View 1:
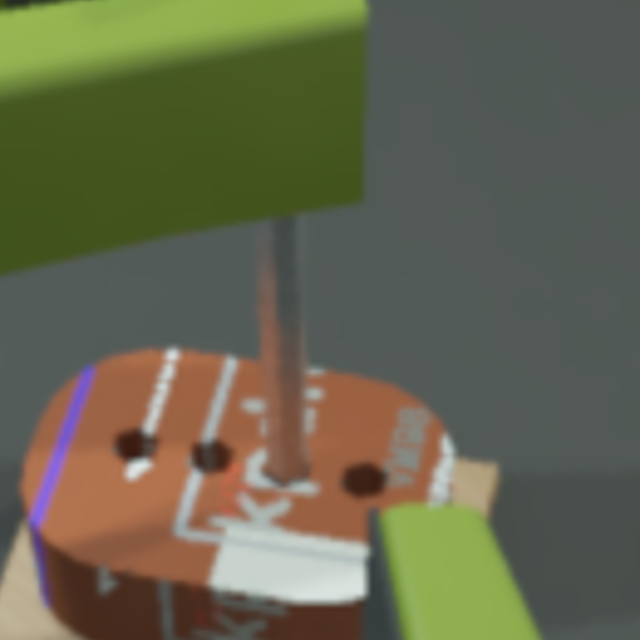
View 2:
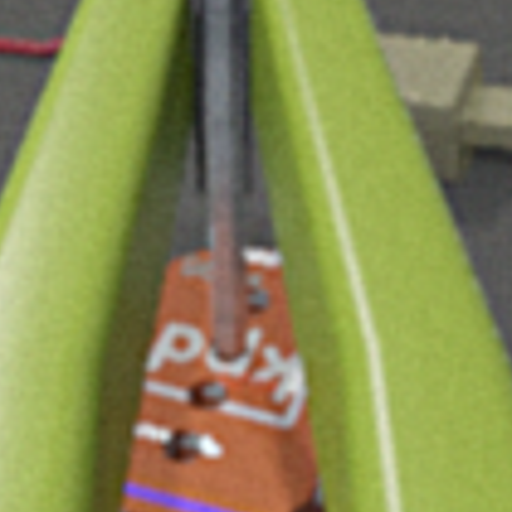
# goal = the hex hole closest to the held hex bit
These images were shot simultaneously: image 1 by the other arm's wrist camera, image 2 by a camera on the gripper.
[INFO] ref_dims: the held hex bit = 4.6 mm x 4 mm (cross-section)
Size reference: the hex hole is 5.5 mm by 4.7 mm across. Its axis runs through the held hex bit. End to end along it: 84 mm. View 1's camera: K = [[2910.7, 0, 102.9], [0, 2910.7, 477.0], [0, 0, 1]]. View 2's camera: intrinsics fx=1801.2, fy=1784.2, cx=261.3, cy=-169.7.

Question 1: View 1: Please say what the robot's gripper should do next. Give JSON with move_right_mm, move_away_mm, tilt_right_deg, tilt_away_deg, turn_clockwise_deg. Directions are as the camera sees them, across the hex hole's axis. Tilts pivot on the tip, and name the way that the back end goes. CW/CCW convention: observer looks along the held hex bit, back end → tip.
{"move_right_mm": -0.1, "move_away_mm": 0.0, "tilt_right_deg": 0, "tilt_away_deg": 0, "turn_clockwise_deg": 0}
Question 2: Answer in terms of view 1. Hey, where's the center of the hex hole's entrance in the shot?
(286,468)
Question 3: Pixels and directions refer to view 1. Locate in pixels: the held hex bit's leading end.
(288,468)
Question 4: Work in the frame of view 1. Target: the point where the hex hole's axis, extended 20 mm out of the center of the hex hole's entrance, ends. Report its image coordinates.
(282,335)
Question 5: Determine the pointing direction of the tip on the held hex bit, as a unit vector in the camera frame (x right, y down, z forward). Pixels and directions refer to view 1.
[0.07, 0.65, 0.76]
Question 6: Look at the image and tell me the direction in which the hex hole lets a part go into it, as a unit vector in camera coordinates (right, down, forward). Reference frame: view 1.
[0.07, 0.65, 0.76]
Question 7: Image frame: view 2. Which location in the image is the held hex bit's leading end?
(230,345)
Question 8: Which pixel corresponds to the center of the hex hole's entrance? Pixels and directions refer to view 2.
(230,347)
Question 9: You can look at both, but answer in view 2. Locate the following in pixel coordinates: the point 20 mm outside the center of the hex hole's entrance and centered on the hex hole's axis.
(227,227)
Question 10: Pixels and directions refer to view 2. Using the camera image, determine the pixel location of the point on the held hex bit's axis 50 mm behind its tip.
(225,22)
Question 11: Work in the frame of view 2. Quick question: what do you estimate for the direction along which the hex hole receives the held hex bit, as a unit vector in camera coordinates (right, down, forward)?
[0.01, 0.86, 0.52]
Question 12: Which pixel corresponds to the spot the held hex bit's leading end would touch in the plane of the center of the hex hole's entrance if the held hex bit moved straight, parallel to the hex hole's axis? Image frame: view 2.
(230,346)
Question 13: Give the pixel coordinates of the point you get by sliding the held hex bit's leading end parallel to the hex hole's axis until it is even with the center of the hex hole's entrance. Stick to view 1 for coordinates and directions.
(288,469)
